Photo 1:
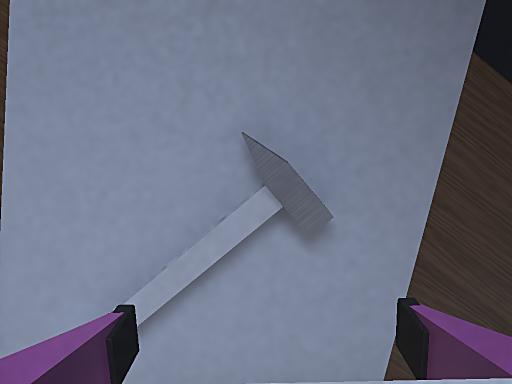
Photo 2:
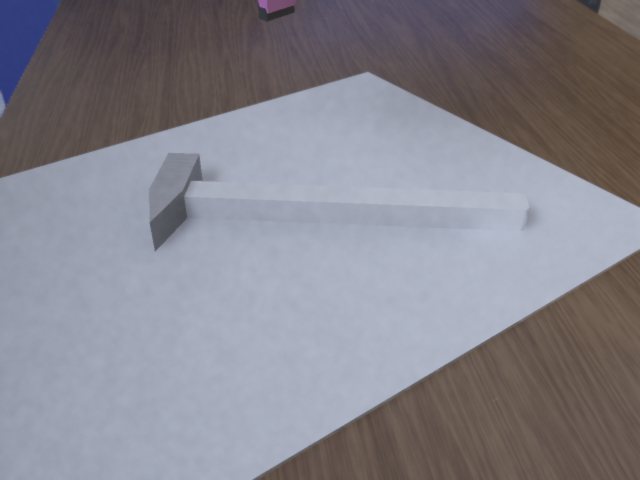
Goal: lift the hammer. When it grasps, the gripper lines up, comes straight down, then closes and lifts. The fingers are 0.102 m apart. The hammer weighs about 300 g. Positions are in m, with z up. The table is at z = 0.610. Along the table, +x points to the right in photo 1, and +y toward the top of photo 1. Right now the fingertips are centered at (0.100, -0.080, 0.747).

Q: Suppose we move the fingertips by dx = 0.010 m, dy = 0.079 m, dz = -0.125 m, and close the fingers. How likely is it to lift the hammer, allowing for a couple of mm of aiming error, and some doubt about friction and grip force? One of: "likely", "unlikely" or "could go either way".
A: could go either way
